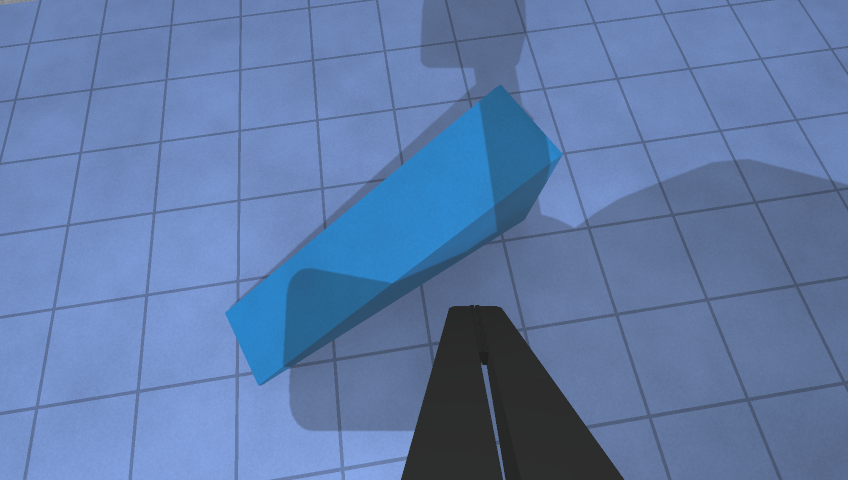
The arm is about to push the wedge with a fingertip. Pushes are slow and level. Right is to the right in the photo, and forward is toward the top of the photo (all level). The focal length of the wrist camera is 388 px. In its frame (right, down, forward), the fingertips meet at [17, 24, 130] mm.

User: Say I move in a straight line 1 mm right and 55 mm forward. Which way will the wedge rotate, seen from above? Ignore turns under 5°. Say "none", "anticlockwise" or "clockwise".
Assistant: anticlockwise
